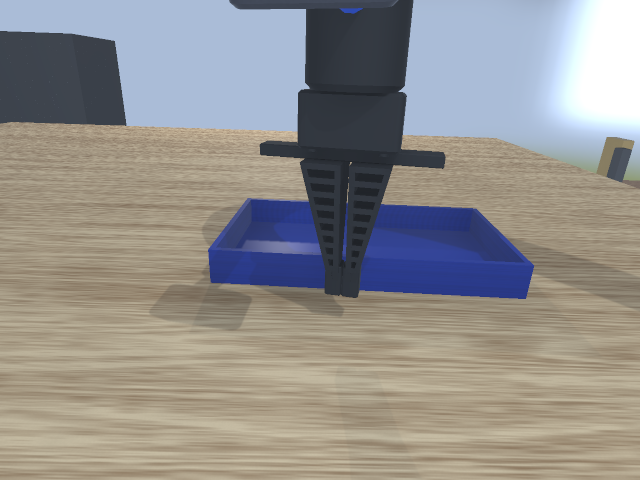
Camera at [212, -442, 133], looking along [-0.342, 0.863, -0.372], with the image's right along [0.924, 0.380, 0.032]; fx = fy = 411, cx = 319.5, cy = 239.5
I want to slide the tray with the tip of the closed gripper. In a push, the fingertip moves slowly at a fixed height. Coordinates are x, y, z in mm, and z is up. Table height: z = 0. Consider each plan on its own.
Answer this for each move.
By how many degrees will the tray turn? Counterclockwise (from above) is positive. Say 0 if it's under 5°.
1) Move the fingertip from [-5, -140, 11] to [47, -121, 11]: -10
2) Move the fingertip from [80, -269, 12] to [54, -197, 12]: -16
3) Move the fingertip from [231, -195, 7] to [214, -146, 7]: 15
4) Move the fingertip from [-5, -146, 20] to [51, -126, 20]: -9
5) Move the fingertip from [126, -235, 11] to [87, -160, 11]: -28
